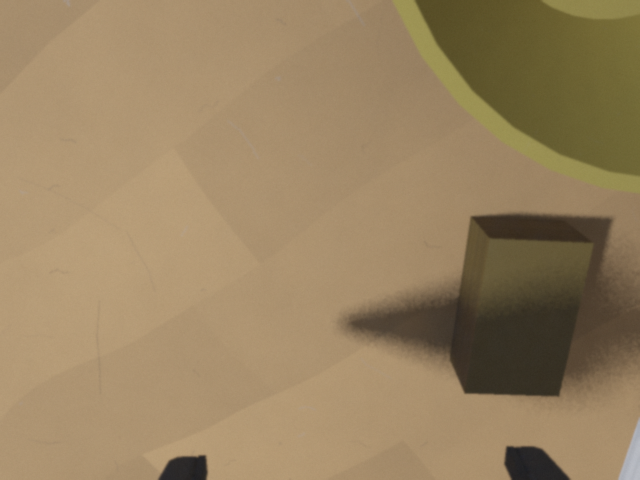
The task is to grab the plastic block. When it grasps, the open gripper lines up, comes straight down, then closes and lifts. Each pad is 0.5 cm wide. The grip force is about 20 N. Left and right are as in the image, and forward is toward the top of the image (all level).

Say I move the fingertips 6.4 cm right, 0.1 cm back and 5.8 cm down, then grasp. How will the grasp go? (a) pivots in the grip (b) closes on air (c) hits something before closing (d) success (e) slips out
d

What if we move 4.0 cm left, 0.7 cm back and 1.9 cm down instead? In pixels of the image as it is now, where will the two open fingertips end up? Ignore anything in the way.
(53, 436) and (314, 428)

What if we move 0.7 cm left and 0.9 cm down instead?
(181, 437) and (461, 429)

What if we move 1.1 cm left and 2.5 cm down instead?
(179, 395) and (431, 388)

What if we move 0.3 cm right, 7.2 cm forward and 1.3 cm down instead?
(208, 107) and (536, 102)

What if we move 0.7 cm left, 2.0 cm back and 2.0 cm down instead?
(196, 473) and (444, 466)
